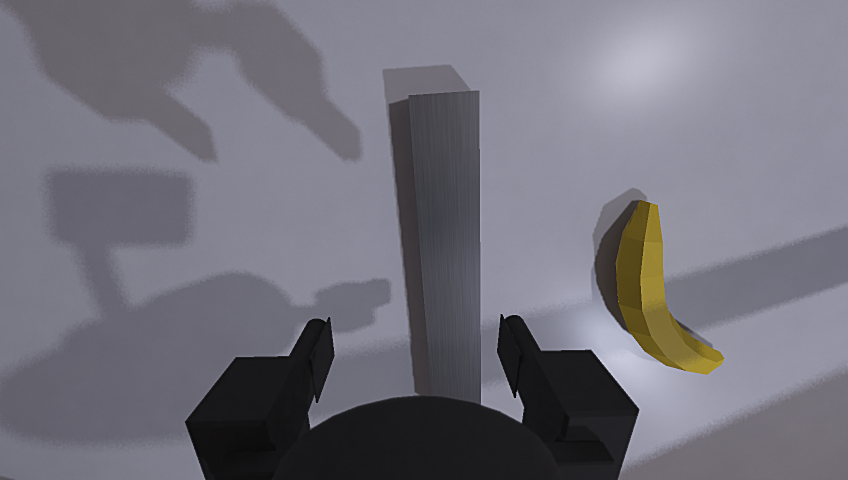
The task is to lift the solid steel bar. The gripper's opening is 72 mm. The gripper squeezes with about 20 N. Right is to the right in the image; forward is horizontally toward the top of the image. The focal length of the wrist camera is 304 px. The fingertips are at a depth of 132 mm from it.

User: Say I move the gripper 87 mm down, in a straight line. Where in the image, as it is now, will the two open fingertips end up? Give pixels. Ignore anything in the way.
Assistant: (363, 257) and (466, 256)

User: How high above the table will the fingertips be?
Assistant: -5 mm

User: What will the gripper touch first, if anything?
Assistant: The solid steel bar
